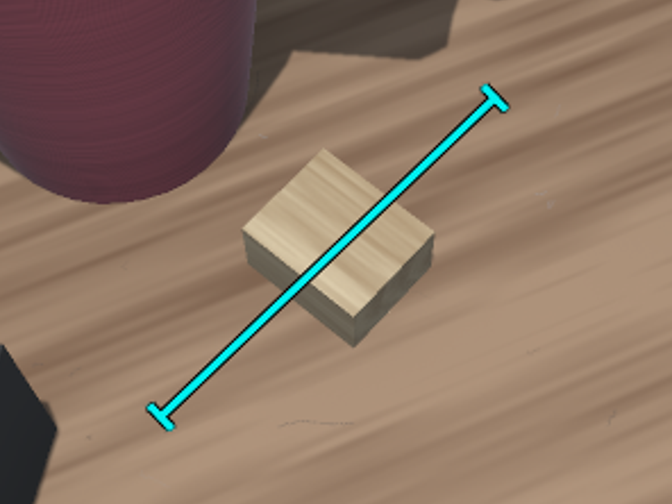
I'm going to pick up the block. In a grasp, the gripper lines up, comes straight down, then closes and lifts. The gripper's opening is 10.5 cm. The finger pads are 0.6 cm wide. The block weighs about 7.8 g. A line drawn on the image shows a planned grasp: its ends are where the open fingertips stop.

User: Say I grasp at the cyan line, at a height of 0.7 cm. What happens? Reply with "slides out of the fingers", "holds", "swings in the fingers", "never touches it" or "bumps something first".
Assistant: holds
